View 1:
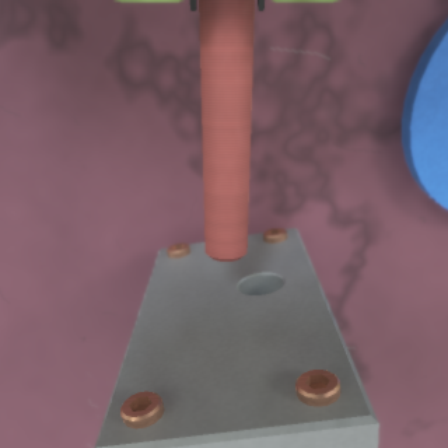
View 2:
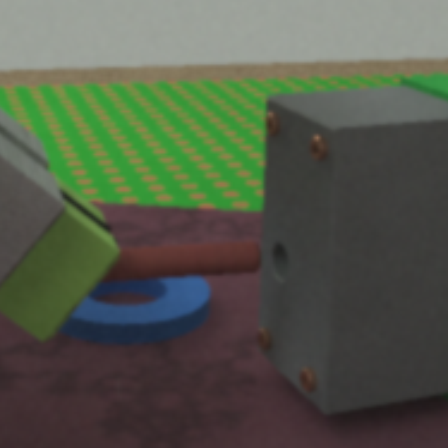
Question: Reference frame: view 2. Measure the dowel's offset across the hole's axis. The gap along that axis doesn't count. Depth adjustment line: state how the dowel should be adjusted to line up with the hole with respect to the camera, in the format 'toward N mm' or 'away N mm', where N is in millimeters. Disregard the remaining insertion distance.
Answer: away 6.2 mm
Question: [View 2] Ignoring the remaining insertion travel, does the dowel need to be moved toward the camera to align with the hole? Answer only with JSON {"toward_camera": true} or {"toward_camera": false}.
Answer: {"toward_camera": false}
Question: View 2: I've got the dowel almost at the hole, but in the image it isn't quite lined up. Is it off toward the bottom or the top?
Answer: top
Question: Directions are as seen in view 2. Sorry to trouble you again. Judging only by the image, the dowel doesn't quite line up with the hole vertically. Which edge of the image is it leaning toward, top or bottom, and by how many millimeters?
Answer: Top, 1.8 mm
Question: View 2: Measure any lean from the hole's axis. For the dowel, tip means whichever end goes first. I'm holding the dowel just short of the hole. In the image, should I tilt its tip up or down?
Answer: Up
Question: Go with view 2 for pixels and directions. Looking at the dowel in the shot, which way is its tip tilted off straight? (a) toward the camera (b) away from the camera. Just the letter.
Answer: a
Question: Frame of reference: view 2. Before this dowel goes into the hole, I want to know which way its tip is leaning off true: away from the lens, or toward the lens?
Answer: Toward the lens
